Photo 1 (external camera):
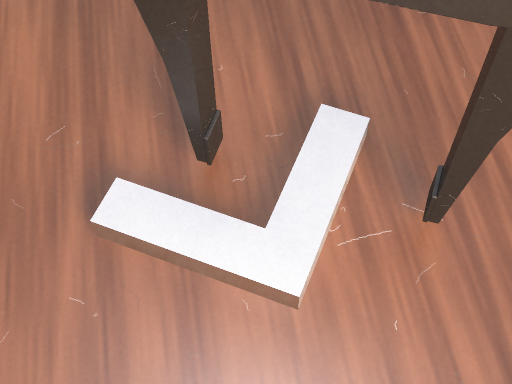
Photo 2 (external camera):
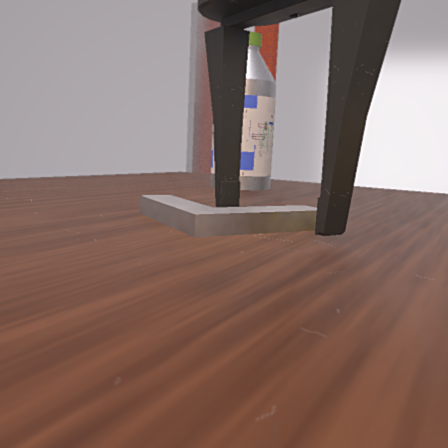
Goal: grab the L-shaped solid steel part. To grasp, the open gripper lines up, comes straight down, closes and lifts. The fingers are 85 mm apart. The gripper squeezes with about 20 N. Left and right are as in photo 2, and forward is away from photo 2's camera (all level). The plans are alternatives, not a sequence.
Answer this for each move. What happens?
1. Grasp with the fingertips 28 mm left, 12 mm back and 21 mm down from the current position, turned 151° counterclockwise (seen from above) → A finger hits the table on the way in.
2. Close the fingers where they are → It's held firmly, and lifts cleanly.
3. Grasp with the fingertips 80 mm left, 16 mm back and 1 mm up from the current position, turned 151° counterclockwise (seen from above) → A finger hits the L-shaped solid steel part on the way in.
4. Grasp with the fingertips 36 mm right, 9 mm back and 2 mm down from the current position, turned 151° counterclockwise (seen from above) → A finger catches its edge, and pushes it aside.
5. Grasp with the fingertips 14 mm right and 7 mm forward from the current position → It's held firmly, and lifts cleanly.
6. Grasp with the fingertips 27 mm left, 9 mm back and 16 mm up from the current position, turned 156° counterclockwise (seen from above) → The fingers miss it, and close on air.
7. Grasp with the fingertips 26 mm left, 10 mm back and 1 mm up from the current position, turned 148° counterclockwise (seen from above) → It's held firmly, and lifts cleanly.
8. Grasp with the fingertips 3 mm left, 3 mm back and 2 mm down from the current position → It's held firmly, and lifts cleanly.
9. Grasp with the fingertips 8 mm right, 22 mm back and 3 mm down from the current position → It's held firmly, and lifts cleanly.
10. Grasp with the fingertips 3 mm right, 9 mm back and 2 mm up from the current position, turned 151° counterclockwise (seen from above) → It's held firmly, and lifts cleanly.
